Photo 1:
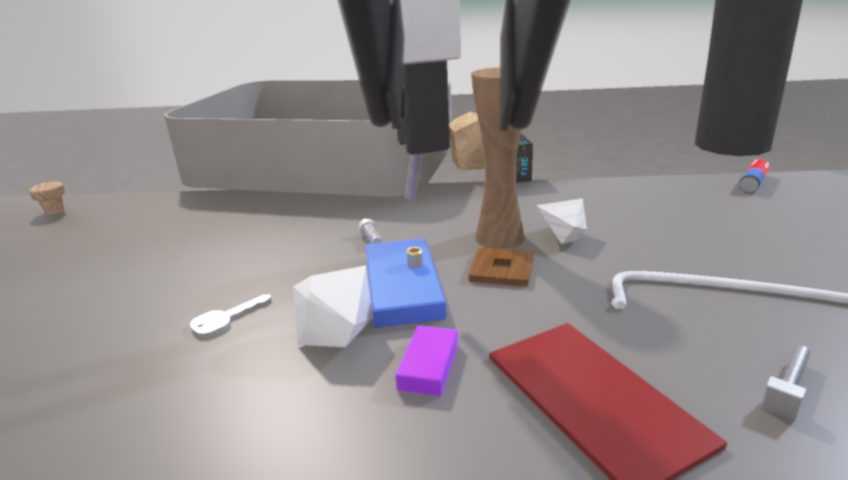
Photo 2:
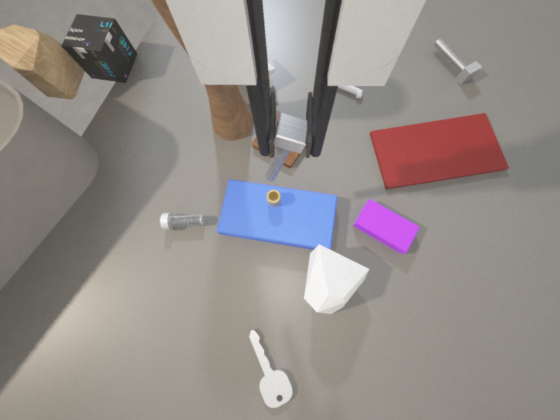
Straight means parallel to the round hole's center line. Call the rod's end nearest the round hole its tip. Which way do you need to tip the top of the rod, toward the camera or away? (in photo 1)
away
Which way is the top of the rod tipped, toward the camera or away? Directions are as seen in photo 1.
toward
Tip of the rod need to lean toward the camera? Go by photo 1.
Yes
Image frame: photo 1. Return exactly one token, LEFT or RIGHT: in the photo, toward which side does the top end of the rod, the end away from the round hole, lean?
RIGHT
